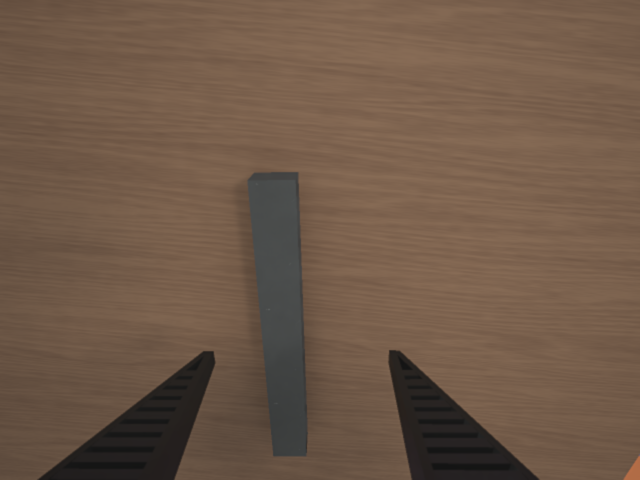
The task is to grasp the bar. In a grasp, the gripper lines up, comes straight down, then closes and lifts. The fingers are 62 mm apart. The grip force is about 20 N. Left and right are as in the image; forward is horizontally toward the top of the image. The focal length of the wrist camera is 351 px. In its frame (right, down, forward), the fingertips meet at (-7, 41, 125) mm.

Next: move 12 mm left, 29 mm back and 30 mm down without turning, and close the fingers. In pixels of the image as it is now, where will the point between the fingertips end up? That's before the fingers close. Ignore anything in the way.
(281, 360)

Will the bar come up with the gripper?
No

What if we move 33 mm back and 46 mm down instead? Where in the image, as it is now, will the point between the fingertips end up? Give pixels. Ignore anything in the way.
(308, 344)
